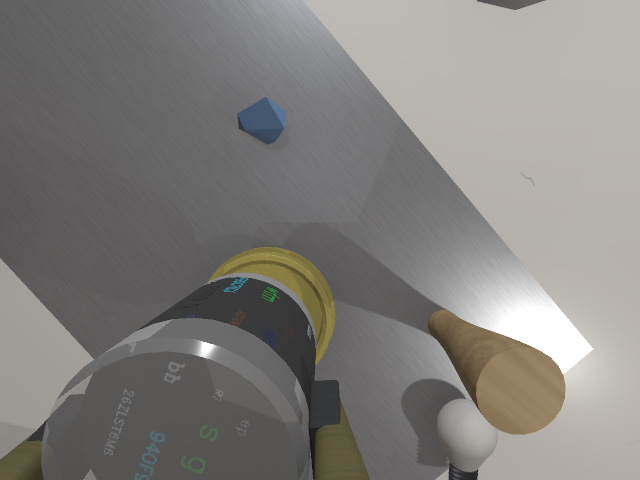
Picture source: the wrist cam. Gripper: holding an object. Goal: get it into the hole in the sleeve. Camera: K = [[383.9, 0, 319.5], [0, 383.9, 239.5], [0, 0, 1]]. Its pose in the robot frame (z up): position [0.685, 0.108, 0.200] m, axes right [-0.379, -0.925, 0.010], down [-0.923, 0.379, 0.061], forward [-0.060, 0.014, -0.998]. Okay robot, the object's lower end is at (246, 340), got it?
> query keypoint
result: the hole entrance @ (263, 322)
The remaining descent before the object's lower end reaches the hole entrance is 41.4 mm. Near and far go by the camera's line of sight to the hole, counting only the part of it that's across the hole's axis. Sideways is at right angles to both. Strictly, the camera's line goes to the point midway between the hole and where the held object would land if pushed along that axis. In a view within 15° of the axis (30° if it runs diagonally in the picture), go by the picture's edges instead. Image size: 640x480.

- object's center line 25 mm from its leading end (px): (229, 369)
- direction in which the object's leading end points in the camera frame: [0.01, -0.10, 1.00]
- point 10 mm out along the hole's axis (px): (260, 328)
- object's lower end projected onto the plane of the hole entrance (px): (262, 312)
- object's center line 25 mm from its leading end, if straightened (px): (231, 367)
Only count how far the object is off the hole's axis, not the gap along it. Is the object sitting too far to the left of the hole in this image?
Yes
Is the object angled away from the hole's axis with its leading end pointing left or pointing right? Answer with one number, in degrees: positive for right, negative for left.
0
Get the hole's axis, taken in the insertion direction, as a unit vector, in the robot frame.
[0.00, 0.00, -1.00]
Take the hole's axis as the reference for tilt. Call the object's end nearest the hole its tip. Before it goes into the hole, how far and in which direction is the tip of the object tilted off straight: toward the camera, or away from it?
2° toward the camera
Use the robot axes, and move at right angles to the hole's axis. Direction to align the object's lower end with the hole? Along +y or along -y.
+y
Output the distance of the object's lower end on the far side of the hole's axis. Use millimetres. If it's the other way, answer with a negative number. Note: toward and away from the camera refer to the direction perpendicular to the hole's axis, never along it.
-3.9
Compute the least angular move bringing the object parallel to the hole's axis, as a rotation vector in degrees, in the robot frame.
[2, 1, 0]
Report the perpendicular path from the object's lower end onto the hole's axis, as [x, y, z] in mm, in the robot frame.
[-4.7, 1.1, 0.0]
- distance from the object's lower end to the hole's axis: 4.9 mm
